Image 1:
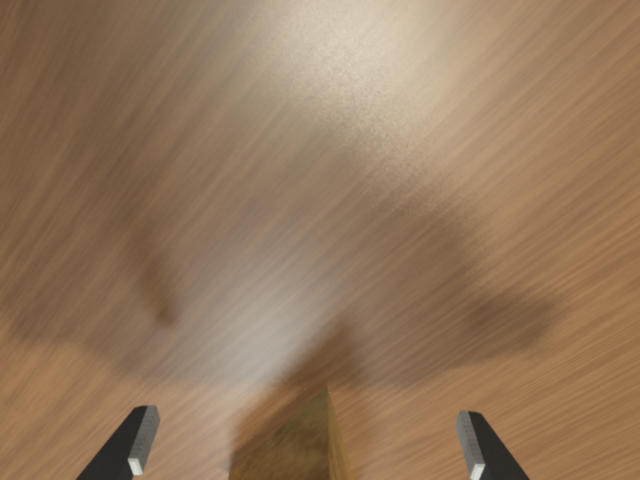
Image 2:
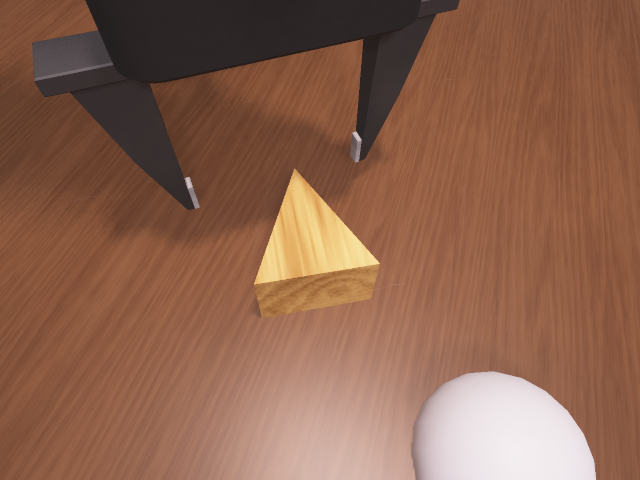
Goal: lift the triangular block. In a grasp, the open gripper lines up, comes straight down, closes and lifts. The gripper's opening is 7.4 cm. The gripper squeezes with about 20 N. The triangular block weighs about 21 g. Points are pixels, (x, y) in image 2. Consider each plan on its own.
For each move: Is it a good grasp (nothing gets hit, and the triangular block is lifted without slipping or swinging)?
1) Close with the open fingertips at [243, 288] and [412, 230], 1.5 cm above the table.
Yes
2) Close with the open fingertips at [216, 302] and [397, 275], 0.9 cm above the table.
Yes
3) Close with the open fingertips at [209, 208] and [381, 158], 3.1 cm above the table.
No
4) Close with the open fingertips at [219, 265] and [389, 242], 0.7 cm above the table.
Yes
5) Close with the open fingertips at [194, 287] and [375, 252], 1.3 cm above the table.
Yes
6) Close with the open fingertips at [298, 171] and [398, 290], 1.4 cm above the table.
No
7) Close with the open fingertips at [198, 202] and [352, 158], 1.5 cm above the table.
No
